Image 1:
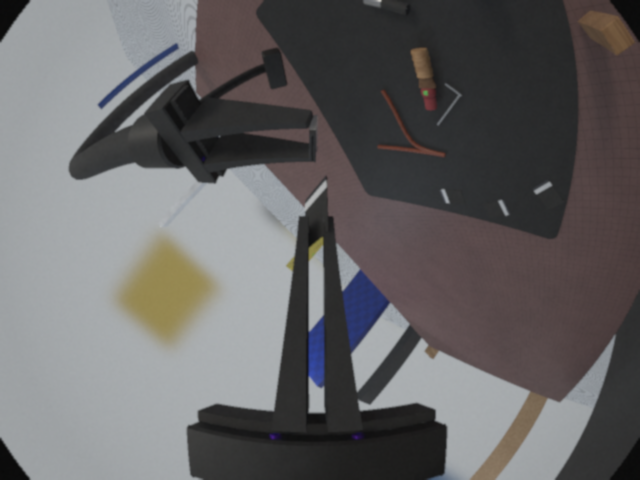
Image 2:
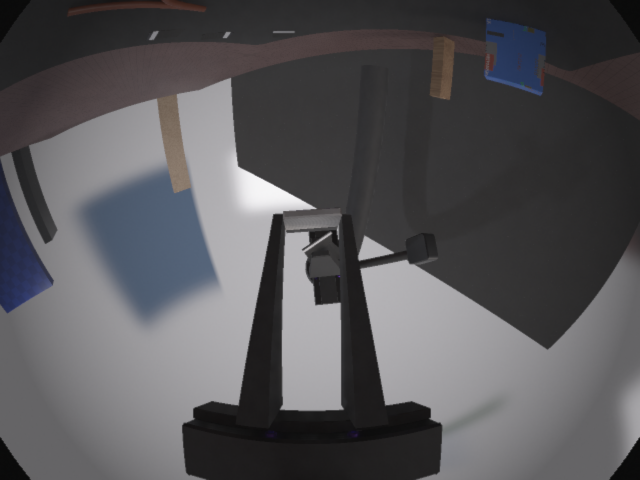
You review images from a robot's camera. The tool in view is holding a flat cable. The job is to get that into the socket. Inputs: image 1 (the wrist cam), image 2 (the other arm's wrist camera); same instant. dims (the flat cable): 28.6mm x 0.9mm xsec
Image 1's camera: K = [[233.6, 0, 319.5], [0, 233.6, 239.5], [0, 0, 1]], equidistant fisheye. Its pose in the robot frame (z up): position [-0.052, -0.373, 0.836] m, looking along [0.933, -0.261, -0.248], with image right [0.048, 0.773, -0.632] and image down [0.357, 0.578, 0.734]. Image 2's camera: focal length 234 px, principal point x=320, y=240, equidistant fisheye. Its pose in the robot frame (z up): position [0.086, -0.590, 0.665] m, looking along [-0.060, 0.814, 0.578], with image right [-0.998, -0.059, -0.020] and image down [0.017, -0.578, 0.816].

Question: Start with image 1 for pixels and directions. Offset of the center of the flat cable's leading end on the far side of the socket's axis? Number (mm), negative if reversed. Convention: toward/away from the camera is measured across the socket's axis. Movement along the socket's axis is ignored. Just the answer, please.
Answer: -5.3

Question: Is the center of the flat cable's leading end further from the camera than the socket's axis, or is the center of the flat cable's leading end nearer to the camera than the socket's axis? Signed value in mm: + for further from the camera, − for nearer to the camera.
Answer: -5.3

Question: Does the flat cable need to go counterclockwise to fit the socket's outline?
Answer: Yes

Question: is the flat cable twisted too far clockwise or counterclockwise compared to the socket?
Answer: clockwise

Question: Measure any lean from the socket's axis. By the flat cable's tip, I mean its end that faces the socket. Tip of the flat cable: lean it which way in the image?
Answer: Right

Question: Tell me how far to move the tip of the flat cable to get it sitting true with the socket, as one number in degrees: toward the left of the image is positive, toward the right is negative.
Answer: -3°

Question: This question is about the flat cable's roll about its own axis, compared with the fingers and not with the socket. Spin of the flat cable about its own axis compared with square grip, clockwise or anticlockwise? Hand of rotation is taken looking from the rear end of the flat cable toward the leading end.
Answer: Clockwise

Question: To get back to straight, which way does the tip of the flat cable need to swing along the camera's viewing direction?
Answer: Toward the camera

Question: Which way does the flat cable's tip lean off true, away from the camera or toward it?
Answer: Away
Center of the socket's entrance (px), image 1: x=312, y=149
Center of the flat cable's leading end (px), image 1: x=315, y=188
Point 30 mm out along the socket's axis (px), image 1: x=309, y=180
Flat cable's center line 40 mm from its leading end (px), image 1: x=315, y=241
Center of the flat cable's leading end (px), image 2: x=316, y=239
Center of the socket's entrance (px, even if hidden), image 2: x=311, y=228
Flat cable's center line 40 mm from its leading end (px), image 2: x=320, y=250
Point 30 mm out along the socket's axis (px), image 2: x=310, y=242
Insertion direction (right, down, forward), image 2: [0.05, -0.31, -0.95]
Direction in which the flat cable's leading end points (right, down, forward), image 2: [-0.08, -0.25, -0.97]
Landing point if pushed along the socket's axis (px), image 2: x=318, y=220
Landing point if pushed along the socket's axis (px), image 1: x=318, y=145
